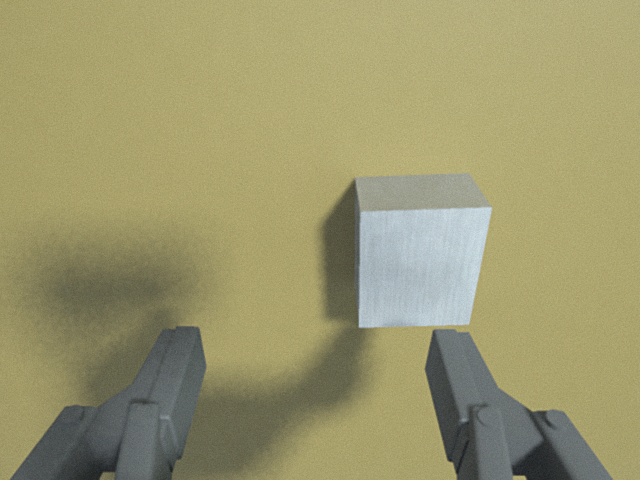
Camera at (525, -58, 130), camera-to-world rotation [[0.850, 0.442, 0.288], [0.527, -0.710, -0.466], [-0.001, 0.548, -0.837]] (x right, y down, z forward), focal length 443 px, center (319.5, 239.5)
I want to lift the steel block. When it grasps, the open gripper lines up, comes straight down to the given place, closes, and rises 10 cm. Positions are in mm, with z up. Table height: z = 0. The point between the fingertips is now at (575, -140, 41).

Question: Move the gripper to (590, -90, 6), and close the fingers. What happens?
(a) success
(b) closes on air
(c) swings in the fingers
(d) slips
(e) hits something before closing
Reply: a

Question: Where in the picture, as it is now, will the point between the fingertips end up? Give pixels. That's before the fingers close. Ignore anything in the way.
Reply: (444, 186)

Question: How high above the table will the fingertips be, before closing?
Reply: 6 mm

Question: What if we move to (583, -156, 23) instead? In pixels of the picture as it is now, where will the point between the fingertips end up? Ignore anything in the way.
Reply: (312, 348)

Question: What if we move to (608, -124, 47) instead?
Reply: (446, 377)

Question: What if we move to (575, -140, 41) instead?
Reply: (316, 348)
